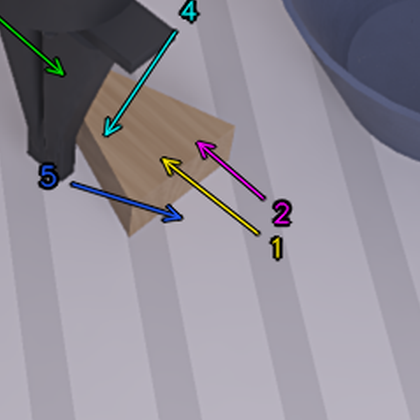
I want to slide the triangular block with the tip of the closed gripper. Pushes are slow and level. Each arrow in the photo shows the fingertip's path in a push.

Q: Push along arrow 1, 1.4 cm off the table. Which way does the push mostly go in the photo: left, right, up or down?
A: left

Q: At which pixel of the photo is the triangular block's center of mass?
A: (132, 138)

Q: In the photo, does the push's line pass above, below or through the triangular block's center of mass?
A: Through it

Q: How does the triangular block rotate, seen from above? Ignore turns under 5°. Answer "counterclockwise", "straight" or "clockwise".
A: straight
